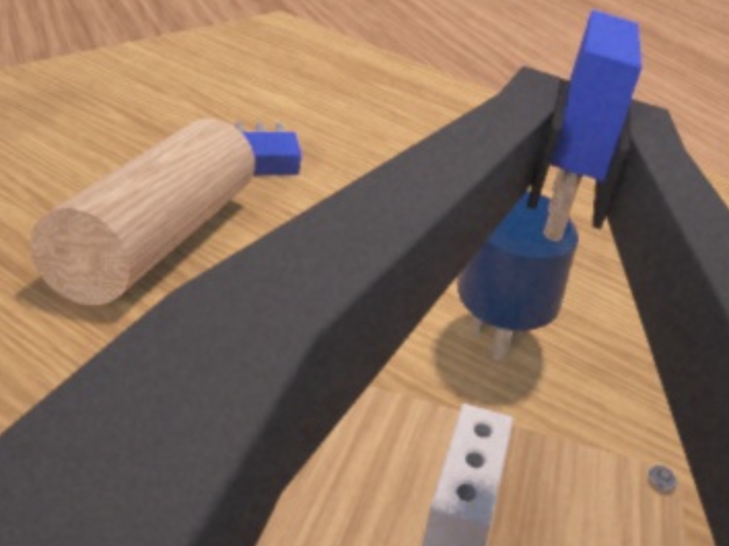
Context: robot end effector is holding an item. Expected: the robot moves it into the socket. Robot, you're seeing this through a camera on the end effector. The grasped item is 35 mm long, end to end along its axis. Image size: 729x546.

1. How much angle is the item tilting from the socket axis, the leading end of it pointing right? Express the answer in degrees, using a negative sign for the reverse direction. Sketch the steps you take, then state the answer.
Leading end at (556,212)
30 mm back along its center line: (605,61)
If it were straight, that would be at (594,57)
The difference has a component of 12.2 px right
At about 5.95 px/mm, that's 12.2 / 5.95 = 2.1 mm
Its tail end leans asin(2.1 / 30) = 4° that way, so its leading end points left
Answer: -4
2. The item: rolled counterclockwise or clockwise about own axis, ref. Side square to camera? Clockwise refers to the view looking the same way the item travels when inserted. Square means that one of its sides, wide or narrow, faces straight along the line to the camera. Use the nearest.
counterclockwise
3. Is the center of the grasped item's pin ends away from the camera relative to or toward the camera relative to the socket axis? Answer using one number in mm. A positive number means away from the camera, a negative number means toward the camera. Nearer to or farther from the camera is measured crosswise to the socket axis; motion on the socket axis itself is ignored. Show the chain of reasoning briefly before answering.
Leading end at (556,212), socket at (475,458)
Gap along the axis ≈ 59.3 mm
Pushed straight in, it lands at (494,463)
Its miss has a component of 0.1 px toward the camera
Scale that way ≈ 3.98 px/mm
Offset = 0.1 / 3.98 = 0.0 mm
Answer: 0.0
